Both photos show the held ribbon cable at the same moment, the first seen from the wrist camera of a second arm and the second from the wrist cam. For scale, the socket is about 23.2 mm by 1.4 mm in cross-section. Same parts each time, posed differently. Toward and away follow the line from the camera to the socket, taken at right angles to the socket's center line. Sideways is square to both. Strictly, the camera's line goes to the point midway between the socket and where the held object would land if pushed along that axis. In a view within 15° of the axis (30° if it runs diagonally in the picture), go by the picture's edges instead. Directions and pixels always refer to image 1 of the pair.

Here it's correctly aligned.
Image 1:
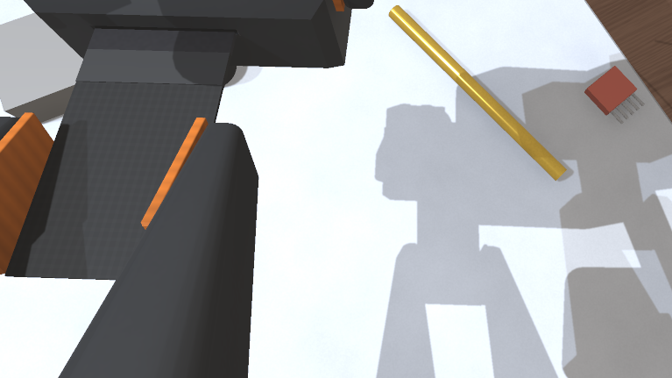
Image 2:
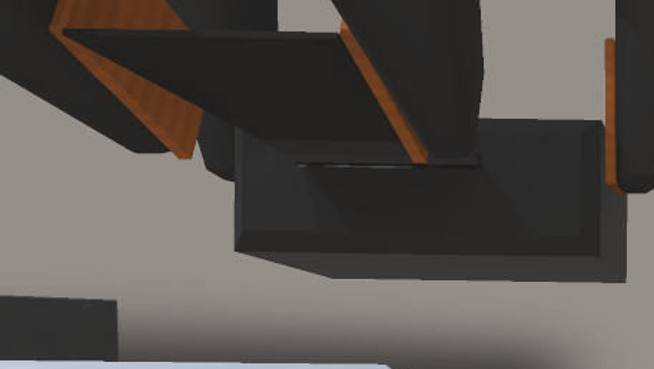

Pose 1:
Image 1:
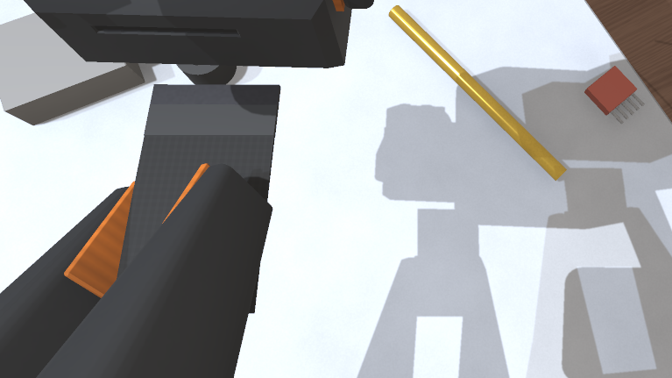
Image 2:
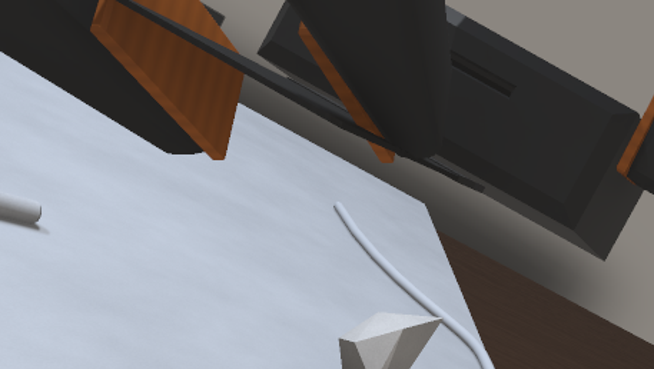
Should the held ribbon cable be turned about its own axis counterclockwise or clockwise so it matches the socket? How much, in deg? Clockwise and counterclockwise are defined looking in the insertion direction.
counterclockwise, 0.4 deg
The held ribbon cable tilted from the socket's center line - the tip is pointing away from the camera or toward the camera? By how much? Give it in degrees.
toward, 3.3 deg
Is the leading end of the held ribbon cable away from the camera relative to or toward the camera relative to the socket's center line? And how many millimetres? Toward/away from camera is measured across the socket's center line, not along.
away, 9.2 mm
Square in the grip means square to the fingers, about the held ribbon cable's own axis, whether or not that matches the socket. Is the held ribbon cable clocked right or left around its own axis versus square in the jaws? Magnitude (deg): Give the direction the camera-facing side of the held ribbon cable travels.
right, 28.7 deg
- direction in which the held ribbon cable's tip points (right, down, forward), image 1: [0.00, -0.94, 0.33]

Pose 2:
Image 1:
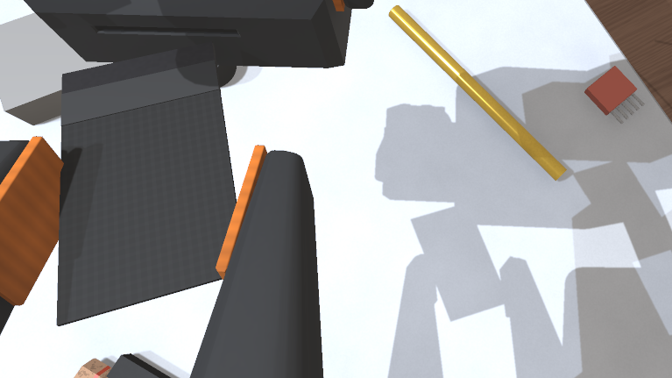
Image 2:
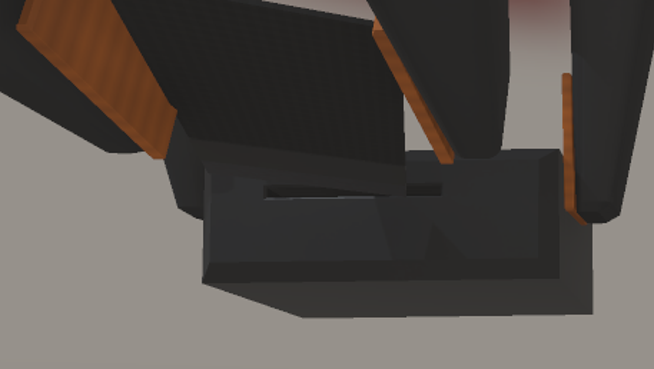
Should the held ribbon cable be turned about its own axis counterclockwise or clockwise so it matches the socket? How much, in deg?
counterclockwise, 1.7 deg
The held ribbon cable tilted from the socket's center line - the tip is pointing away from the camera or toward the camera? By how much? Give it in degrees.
away, 14.9 deg
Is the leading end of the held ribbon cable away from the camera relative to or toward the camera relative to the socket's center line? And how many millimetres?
away, 2.2 mm
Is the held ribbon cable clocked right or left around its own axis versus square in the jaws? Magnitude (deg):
left, 0.8 deg
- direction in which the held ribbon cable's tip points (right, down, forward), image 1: [-0.31, -0.84, 0.46]

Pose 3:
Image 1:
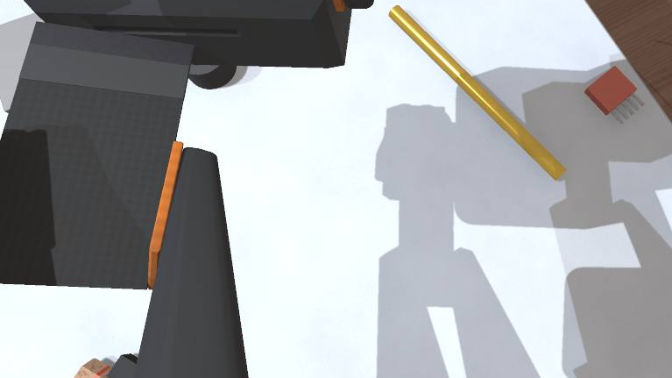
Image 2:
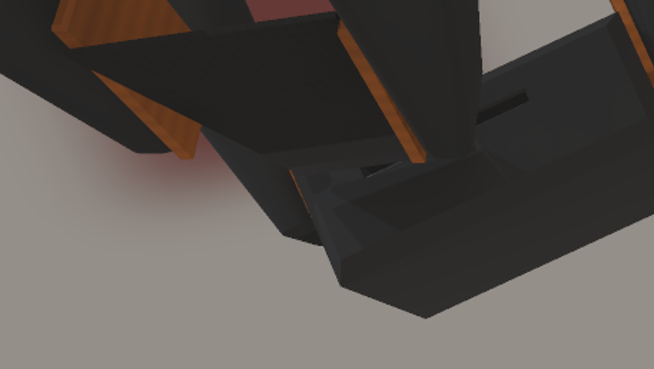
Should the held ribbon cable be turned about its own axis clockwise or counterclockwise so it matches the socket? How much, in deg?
counterclockwise, 16.3 deg
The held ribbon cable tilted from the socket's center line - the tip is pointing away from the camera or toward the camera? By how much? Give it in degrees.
toward, 3.4 deg
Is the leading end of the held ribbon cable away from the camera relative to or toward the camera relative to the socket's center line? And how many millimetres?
away, 4.9 mm
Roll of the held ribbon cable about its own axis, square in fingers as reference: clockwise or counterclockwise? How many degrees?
counterclockwise, 8.9 deg
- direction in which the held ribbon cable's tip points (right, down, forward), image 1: [0.01, -0.94, 0.33]
